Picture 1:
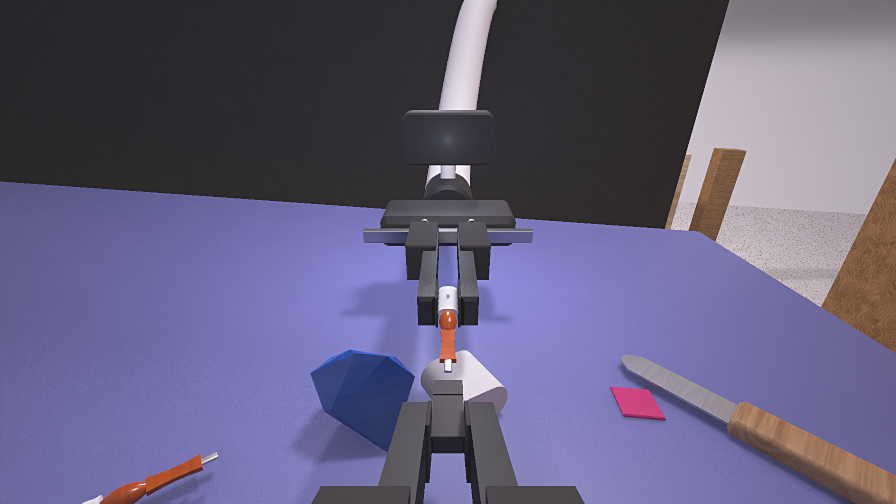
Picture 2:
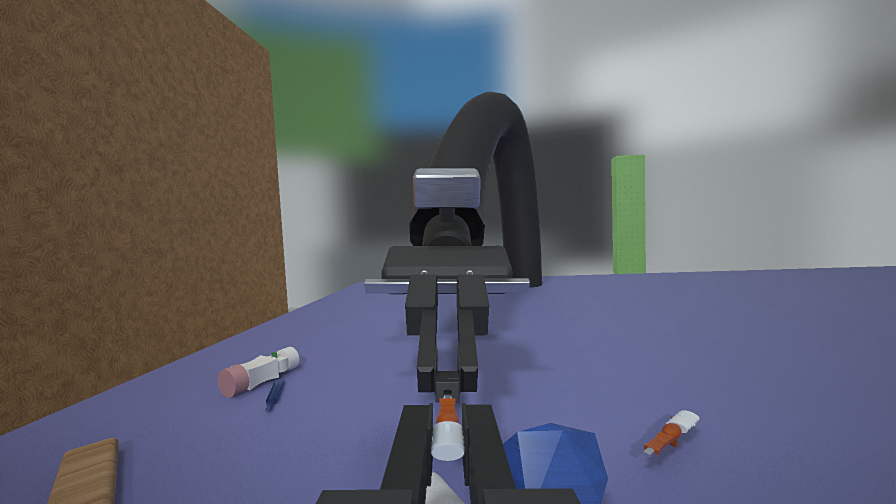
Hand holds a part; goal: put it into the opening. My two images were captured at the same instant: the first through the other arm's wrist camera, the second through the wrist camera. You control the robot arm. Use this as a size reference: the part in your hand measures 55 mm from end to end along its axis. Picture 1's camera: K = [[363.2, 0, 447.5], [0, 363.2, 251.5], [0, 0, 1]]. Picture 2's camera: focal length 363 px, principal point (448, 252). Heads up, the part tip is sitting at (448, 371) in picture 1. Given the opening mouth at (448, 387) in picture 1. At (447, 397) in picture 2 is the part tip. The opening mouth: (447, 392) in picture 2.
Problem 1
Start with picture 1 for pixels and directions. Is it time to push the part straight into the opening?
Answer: Yes. It's lined up and straight, so slide it straight in.
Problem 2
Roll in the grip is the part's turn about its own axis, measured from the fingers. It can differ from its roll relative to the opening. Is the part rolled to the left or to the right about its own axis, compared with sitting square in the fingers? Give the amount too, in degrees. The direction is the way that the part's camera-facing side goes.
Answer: Can't tell exactly from this view: probably between 6° left and 25° right. A closer look or another angle would help.
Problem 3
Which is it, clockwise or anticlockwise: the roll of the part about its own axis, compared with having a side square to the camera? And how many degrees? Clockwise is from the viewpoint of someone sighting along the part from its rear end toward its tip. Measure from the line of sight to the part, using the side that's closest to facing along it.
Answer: Unclear from this view: somewhere between 11° clockwise and 29° anticlockwise. A closer look or another angle would help.
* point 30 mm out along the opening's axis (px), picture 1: (448, 333)
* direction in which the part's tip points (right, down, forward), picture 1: [0.00, 0.52, -0.85]
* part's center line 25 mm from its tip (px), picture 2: (447, 416)
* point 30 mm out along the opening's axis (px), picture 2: (447, 414)
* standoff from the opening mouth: 7.7 mm
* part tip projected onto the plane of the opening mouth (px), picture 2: (447, 392)
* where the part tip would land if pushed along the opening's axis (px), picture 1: (448, 387)
